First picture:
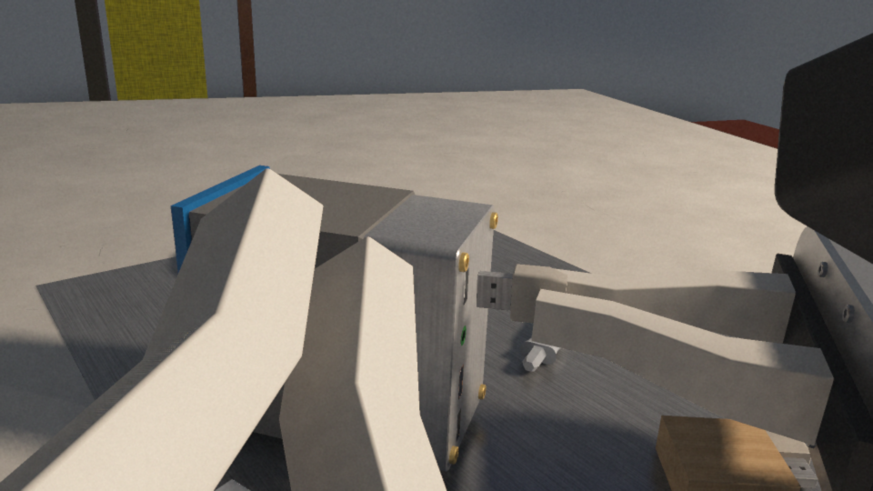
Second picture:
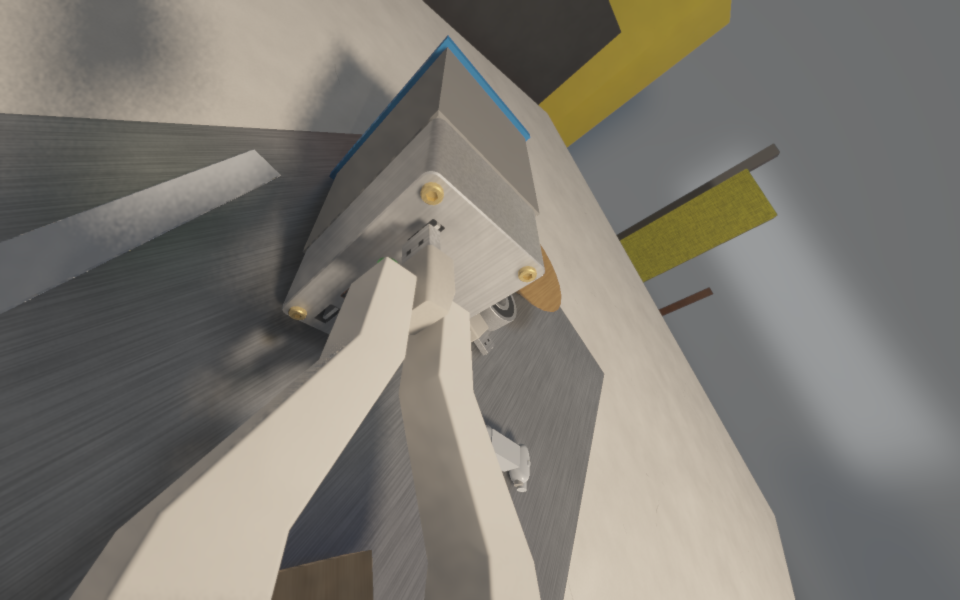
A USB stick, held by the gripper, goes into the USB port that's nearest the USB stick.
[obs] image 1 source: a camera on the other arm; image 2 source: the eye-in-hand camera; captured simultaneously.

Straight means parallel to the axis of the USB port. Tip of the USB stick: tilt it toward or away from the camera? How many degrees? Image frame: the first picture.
Away, 4°
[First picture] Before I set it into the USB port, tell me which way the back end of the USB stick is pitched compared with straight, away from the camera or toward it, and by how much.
Away from the camera by 4°
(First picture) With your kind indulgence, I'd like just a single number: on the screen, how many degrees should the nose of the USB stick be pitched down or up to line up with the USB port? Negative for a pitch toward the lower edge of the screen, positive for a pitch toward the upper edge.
+4°
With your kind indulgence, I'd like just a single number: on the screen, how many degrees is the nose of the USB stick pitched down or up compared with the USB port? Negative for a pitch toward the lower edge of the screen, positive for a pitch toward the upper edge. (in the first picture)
-4°
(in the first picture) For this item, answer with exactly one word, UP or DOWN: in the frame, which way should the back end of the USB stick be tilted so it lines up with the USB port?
DOWN
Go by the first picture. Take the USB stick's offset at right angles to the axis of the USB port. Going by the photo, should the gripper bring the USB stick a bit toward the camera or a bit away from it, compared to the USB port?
A bit away from the camera, 2.5 mm.
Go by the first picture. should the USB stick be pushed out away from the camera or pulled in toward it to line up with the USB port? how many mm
pushed out away from the camera, 2.5 mm
